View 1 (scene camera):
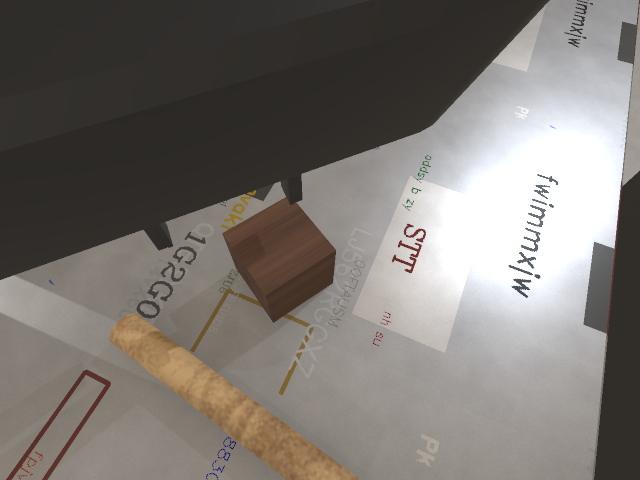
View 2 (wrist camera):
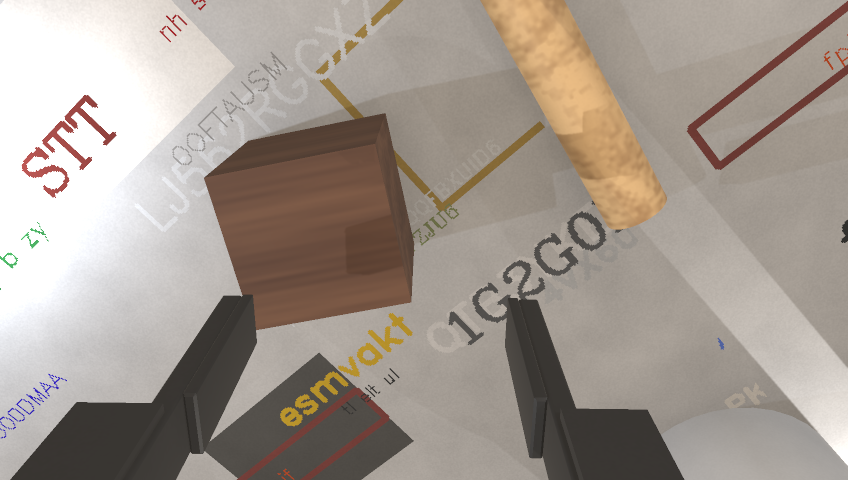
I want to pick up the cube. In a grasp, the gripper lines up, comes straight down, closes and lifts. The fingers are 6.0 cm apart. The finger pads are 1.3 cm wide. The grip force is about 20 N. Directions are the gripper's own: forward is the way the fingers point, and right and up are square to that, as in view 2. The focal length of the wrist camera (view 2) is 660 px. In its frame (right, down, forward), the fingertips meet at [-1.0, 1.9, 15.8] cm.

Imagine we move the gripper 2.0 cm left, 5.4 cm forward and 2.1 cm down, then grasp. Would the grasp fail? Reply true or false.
true
